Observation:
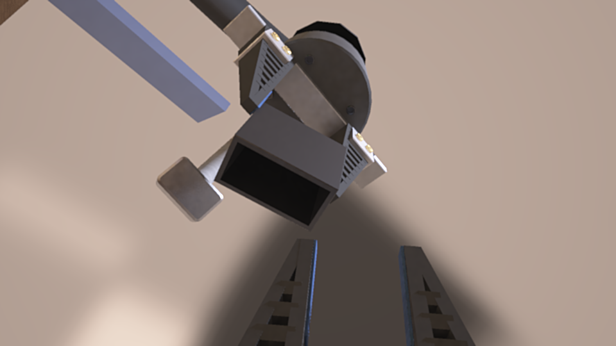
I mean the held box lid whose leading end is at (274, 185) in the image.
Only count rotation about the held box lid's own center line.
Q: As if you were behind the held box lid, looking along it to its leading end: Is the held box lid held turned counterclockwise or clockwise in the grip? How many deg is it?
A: Clockwise, 22°
